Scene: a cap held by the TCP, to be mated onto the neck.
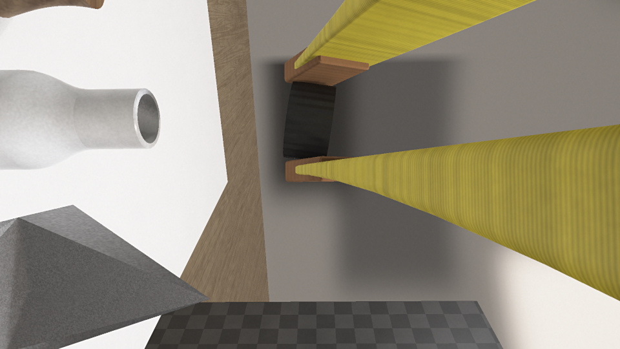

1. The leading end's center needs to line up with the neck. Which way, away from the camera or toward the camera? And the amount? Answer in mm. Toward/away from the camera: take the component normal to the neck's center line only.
Toward, 4.9 mm
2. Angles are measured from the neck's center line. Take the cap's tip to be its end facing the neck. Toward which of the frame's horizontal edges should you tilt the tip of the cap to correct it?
Toward the bottom edge
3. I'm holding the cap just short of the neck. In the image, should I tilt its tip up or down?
Down
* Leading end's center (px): (288, 119)
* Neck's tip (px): (148, 118)
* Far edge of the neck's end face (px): (160, 118)
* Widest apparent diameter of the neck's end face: 61 px
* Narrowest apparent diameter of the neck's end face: 26 px
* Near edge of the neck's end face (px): (134, 118)
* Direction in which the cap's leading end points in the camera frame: [-0.99, -0.14, 0.00]
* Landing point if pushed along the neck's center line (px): (155, 121)
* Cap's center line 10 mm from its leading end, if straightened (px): (319, 119)
